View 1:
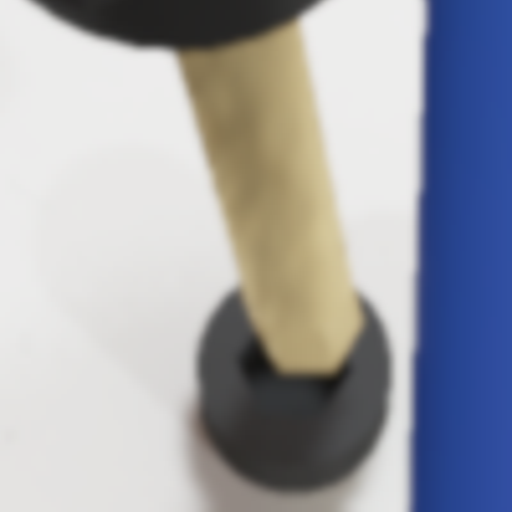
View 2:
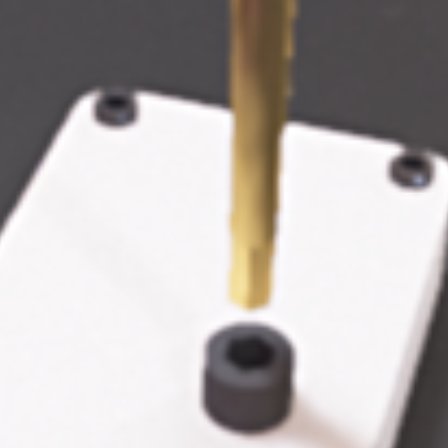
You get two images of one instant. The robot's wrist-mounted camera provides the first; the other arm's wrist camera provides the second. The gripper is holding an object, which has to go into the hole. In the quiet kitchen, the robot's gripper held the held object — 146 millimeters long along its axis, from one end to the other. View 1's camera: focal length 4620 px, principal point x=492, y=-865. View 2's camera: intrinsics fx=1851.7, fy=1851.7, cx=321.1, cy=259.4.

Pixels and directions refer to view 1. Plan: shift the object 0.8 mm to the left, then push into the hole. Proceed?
No. Swing the object's top 3 degrees to the right, pivoting on its bottom. Twist it 4 degrees clockwise, as seen from its top. Then make that move, and slide it straight in.
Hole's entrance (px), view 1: x=294, y=364
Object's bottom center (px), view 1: x=308, y=325
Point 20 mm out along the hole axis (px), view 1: x=290, y=273
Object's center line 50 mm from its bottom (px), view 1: x=239, y=43
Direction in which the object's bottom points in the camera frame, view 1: [0.02, 0.46, 0.89]
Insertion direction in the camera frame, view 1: [-0.03, 0.46, 0.89]
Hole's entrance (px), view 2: x=249, y=353
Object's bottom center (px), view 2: x=250, y=298
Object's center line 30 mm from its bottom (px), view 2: x=260, y=77
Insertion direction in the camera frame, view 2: [-0.07, 0.74, 0.67]
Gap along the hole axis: 7.3 mm
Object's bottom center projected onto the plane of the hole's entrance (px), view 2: x=248, y=347
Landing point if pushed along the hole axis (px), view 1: x=309, y=357
